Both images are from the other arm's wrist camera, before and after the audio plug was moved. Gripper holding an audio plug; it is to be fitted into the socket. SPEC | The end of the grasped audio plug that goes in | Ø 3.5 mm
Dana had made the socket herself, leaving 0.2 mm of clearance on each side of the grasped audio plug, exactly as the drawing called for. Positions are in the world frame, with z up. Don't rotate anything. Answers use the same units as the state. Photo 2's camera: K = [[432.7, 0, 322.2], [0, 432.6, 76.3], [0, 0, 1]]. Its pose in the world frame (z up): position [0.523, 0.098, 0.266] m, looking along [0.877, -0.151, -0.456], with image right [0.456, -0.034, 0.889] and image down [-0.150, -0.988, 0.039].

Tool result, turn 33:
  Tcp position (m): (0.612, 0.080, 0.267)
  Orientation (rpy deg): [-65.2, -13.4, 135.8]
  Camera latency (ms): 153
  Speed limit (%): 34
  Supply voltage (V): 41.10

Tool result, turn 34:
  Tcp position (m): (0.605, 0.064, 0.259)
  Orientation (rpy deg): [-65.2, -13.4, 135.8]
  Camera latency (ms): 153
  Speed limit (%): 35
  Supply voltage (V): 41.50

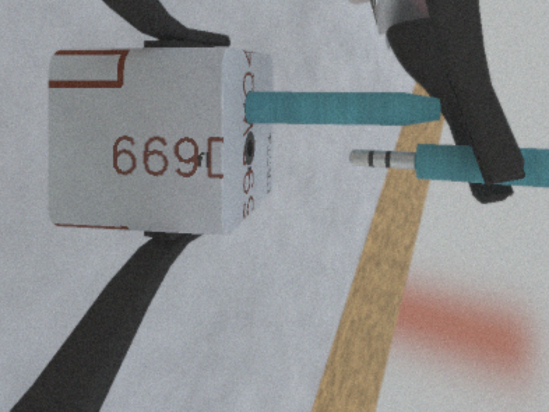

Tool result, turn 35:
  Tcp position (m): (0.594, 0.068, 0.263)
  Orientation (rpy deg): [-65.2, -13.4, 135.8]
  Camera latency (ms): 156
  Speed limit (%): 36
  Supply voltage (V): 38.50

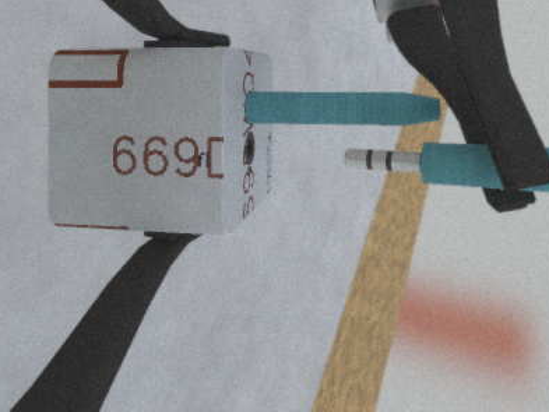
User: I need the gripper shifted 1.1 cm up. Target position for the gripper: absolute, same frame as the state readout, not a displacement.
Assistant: (0.594, 0.068, 0.274)
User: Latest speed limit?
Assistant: 36%
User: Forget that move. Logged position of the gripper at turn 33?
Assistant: (0.612, 0.080, 0.267)
